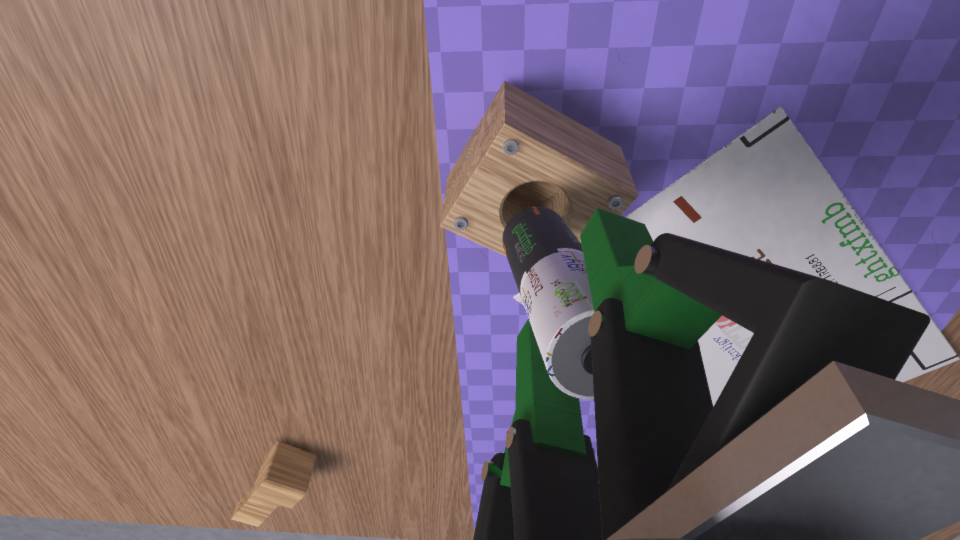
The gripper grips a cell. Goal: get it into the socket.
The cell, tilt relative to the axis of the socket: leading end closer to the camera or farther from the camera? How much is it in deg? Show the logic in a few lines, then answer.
Leading end at (534, 237)
50 mm back along its center line: (573, 310)
If it were straight, that would be at (545, 360)
The difference has a component of 39.7 px closer to the camera
At about 2.83 px/mm, that's 39.7 / 2.83 = 14.0 mm
Its back end leans asin(14.0 / 50) = 16° that way, so its leading end points farther from the camera
Final answer: farther, 16°

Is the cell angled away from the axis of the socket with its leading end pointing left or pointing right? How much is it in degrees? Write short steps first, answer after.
Leading end at (534, 237)
50 mm back along its center line: (573, 310)
If it were straight, that would be at (545, 360)
The difference has a component of 32.1 px right
At about 4.22 px/mm, that's 32.1 / 4.22 = 7.6 mm
Its back end leans asin(7.6 / 50) = 9° that way, so its leading end points left
Final answer: left, 9°

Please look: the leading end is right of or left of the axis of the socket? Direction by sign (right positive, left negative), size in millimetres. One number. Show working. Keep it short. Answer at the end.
Leading end at (534, 237), socket at (536, 212)
Gap along the axis ≈ 15.0 mm
Pushed straight in, it lands at (532, 211)
Its miss has a component of 3.2 px left
Scale that way ≈ 2.96 px/mm
Offset = 3.2 / 2.96 = 1.1 mm
Final answer: -1.1

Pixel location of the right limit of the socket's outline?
(570, 208)

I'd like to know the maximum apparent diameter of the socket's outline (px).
68 px

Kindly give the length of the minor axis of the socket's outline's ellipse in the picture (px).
56 px

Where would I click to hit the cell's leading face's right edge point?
(567, 233)

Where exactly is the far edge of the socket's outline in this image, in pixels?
(538, 239)

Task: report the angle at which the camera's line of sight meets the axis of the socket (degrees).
34°

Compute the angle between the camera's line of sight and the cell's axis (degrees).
22°

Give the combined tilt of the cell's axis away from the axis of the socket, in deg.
19°

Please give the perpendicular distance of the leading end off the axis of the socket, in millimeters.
1.2 mm
